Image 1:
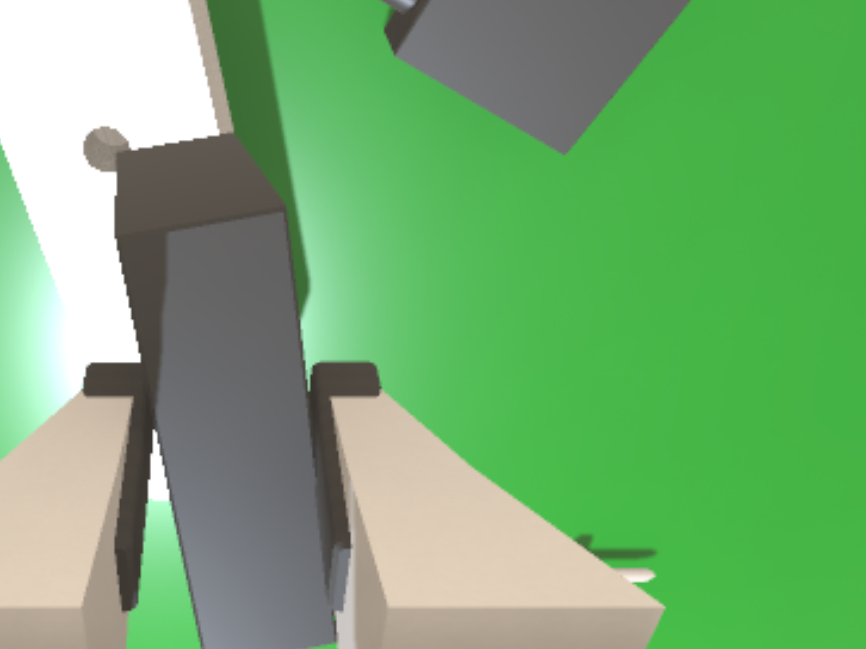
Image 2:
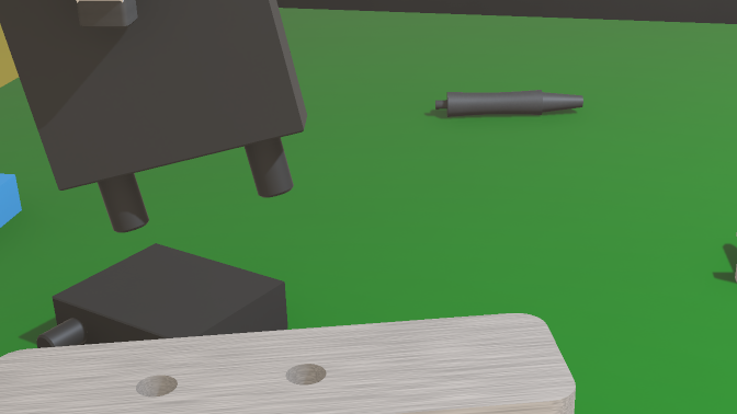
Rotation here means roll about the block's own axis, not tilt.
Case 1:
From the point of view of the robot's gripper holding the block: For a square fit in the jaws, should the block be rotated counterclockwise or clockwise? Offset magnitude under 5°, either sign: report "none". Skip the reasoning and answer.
Clockwise
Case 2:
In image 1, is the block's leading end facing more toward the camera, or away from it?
Away
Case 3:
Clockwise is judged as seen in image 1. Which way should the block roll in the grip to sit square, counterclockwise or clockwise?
Clockwise
